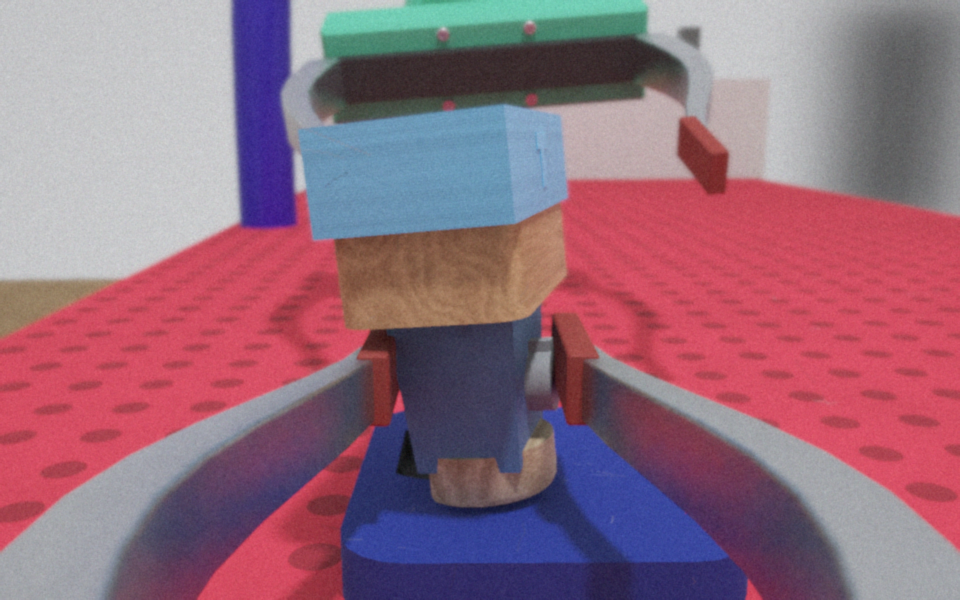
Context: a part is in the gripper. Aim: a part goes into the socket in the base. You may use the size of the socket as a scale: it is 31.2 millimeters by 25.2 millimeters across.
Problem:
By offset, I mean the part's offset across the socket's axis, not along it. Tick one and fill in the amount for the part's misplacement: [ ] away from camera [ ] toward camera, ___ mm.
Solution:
Toward camera, 18 mm

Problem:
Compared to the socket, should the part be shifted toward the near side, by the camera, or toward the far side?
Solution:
Toward the far side, 18 mm.

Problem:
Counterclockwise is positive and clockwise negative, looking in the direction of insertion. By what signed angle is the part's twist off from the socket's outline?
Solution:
-14°

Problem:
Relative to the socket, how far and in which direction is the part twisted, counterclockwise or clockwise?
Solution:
It's twisted 14° clockwise.

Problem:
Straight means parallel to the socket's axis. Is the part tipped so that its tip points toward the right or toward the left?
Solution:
Its tip points toward the right.

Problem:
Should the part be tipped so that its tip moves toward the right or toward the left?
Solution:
Its tip should move toward the left.

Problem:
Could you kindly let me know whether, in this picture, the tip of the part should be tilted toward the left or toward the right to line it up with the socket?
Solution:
The tip should be tilted toward the left.

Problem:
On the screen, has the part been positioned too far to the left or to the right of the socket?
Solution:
It has been positioned too far to the right.

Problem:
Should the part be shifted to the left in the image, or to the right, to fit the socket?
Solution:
It should be shifted to the left.

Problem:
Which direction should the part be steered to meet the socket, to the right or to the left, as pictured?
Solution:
It should be steered to the left.

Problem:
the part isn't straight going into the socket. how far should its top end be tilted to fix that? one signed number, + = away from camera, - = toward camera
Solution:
-3°

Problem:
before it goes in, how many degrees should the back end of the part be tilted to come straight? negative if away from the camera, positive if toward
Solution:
+3°

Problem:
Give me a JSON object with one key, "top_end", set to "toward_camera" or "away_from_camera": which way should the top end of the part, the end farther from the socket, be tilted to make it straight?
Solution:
{"top_end": "toward_camera"}
